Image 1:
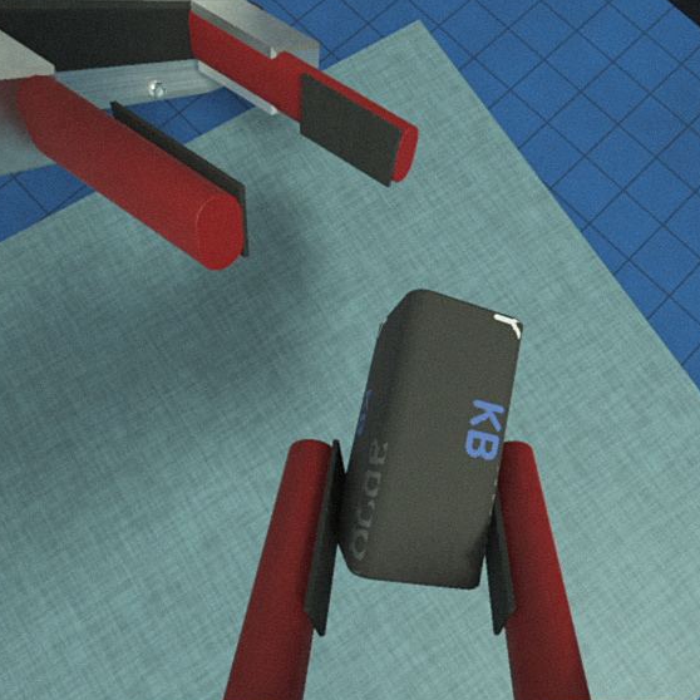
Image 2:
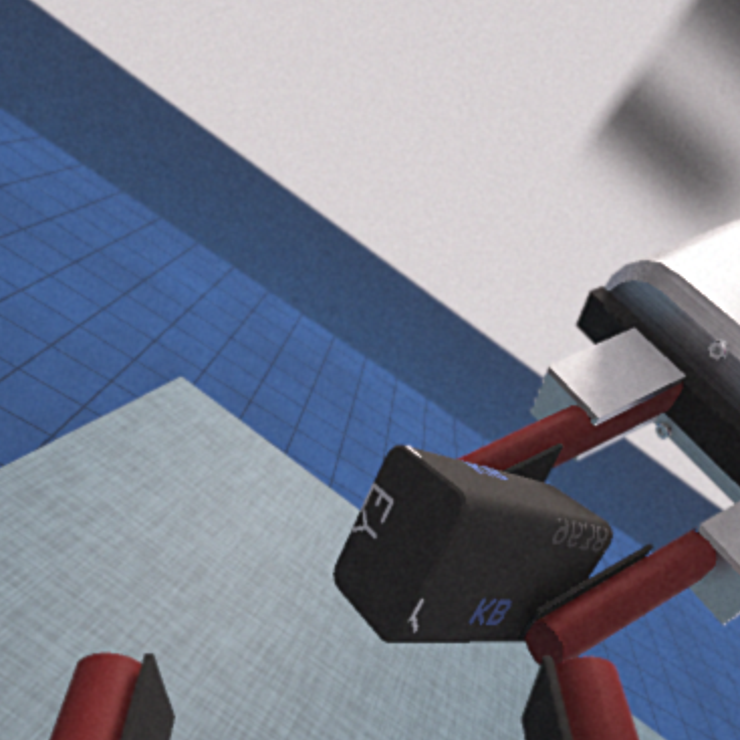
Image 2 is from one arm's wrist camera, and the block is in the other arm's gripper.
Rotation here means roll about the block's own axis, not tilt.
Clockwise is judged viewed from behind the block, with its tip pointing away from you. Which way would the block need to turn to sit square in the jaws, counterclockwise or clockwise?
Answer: counterclockwise

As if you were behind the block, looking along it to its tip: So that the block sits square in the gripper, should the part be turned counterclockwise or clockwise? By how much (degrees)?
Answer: 16.5 deg counterclockwise

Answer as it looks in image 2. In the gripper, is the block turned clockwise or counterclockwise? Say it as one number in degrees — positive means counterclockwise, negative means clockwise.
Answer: +16.5
